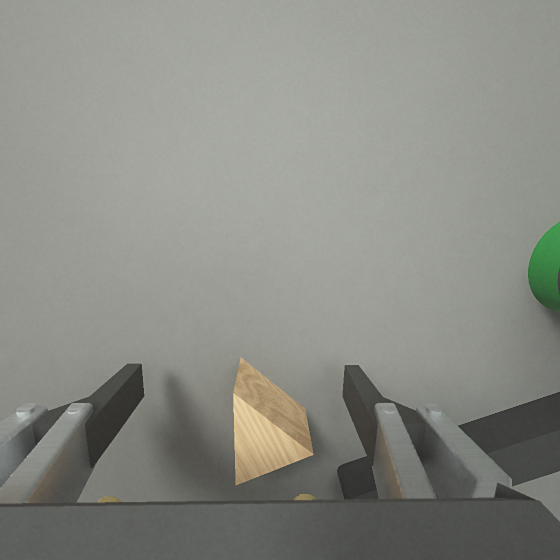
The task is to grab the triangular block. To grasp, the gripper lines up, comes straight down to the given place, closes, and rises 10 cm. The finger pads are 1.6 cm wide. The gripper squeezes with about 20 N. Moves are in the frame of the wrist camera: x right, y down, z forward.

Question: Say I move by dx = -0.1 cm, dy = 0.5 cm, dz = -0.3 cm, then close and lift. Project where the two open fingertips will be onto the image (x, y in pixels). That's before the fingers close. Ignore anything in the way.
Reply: (138, 393) and (343, 394)

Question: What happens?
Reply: It's held firmly, and lifts cleanly.

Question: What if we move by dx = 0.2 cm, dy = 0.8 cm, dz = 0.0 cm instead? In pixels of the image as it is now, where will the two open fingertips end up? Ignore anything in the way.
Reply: (147, 397) and (347, 398)

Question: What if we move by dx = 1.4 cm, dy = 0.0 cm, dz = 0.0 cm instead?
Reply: (175, 380) and (374, 381)

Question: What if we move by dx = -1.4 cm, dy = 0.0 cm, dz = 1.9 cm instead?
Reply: (132, 367) and (307, 367)

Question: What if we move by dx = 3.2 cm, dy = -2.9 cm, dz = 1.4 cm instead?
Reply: (223, 309) and (402, 311)

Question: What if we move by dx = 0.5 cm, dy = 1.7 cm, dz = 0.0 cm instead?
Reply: (155, 419) and (355, 419)
